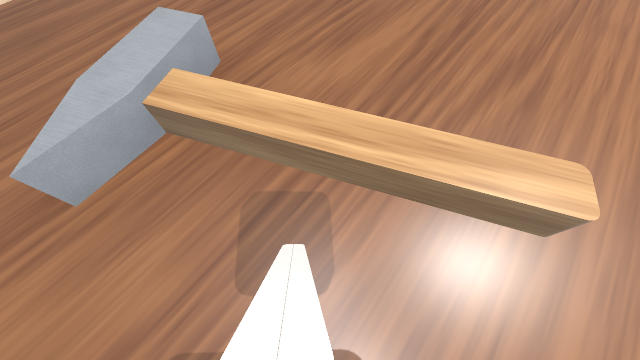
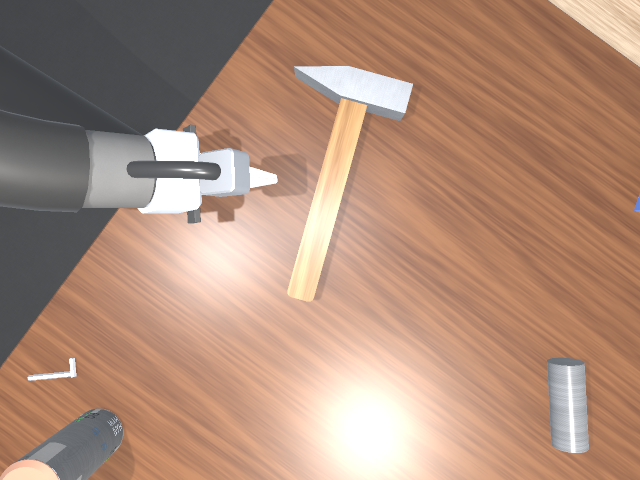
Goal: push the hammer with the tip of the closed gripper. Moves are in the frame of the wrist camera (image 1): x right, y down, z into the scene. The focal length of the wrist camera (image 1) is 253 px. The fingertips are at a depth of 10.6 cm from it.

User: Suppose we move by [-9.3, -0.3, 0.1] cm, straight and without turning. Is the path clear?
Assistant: Yes
